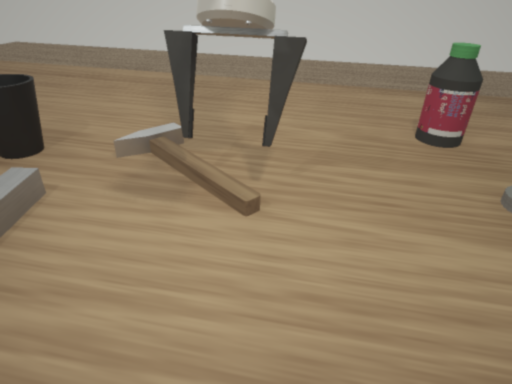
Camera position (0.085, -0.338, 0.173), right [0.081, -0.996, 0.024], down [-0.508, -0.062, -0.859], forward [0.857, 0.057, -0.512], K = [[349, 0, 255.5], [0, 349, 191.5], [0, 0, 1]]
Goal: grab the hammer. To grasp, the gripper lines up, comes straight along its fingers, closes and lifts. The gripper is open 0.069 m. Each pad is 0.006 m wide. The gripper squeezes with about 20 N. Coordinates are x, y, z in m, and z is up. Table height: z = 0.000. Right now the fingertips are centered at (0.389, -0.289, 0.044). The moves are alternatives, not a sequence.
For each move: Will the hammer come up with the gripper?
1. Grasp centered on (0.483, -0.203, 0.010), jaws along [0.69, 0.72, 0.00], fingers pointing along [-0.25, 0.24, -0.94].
Yes
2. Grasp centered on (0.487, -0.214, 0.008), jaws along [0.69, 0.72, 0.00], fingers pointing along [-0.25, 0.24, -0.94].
Yes
